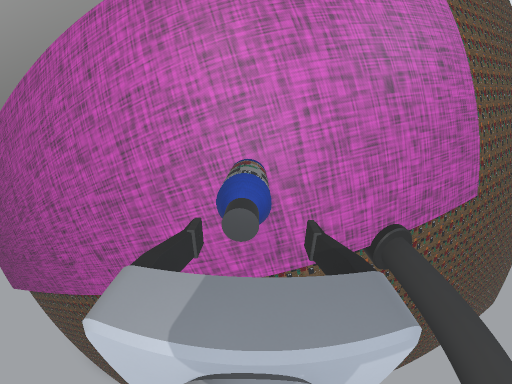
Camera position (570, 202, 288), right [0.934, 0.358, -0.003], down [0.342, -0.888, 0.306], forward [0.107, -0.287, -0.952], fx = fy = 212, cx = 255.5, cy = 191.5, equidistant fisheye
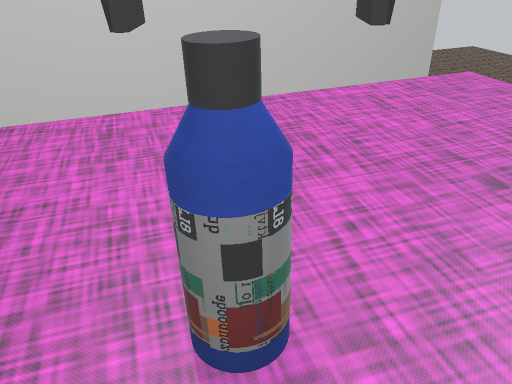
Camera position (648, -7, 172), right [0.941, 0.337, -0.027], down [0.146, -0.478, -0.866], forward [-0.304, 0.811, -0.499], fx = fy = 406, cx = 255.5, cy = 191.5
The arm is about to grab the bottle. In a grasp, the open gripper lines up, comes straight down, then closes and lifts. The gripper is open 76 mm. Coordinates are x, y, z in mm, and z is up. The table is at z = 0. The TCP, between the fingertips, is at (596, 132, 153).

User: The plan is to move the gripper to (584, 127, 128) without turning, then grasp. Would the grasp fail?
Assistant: No

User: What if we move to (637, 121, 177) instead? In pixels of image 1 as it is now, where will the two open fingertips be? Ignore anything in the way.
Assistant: (249, 280) and (352, 276)

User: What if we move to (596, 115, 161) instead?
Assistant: (195, 253) and (297, 256)

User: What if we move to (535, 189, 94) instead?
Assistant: (176, 127) and (256, 126)

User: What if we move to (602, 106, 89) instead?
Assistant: (216, 224) and (287, 226)

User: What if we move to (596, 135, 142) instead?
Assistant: (207, 220) and (304, 223)

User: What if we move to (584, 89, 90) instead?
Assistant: (196, 232) and (266, 234)

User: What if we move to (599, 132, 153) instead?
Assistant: (206, 232) and (309, 234)

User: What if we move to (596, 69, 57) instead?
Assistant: (207, 235) and (267, 237)
